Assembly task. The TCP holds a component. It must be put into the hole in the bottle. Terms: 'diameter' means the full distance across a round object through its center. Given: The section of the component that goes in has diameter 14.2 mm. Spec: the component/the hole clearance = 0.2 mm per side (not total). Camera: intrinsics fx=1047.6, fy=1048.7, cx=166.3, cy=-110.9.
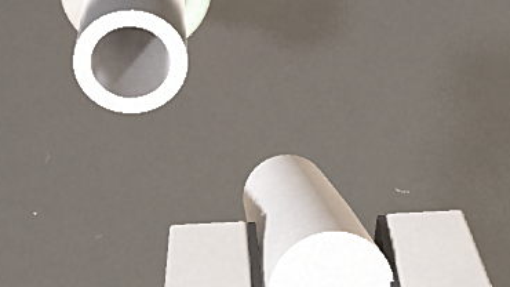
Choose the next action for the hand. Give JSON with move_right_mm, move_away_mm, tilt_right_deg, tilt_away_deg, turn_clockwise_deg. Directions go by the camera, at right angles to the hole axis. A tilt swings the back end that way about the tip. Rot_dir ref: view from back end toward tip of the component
{"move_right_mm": -23.5, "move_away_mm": -2.1, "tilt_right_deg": -5, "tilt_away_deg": 11, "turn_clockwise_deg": 0}
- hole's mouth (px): [130, 62]
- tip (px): [285, 196]
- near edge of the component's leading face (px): [282, 155]
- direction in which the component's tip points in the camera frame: [-0.08, -0.12, 0.99]
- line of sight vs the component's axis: 25 deg
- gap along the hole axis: 39.5 mm
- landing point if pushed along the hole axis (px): [261, 65]
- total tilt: 13 deg
